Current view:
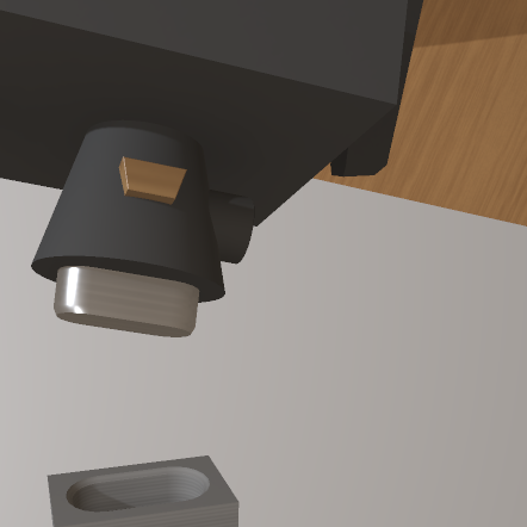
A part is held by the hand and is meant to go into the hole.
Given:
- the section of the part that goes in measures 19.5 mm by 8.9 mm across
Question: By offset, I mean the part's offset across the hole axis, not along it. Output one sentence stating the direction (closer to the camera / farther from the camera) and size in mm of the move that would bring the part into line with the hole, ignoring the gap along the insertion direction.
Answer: Move it 1.8 mm closer to the camera.

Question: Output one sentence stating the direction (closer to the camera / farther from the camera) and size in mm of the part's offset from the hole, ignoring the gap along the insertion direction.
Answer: The part is 1.8 mm farther from the camera.

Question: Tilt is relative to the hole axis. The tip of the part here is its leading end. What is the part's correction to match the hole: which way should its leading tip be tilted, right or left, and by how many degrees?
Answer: Right, 9 degrees

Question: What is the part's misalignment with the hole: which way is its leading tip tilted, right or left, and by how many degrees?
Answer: Left, 9 degrees

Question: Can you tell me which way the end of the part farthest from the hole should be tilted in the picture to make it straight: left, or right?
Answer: Left

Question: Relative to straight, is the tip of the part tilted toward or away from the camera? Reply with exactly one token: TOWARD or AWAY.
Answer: TOWARD

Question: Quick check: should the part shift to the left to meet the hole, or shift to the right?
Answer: It should shift to the right.

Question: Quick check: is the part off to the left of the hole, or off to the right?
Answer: It's off to the left.

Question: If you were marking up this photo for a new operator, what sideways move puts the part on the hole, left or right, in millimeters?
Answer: Right, 0.9 mm
